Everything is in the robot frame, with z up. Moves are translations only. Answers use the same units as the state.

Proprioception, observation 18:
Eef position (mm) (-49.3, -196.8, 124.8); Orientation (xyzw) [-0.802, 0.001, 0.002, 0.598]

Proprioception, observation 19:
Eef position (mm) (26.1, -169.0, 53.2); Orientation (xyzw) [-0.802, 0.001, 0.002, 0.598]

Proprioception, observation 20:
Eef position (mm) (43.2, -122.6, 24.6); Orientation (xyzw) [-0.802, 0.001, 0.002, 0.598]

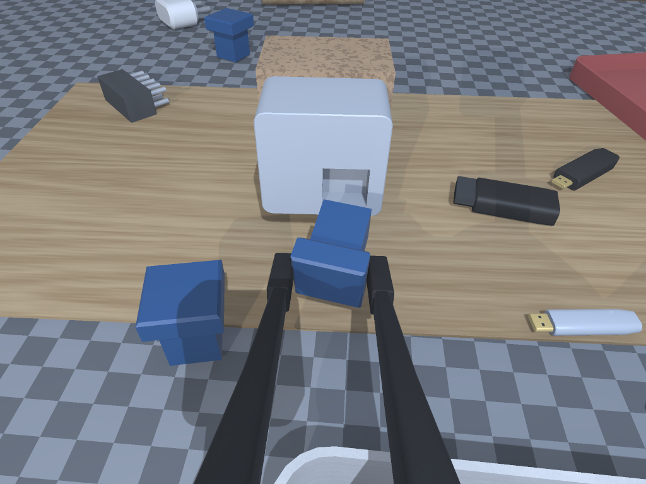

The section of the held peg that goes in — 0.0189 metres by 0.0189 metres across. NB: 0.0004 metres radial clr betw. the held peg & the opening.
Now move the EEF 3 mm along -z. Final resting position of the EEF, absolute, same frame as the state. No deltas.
(43.2, -122.6, 21.6)
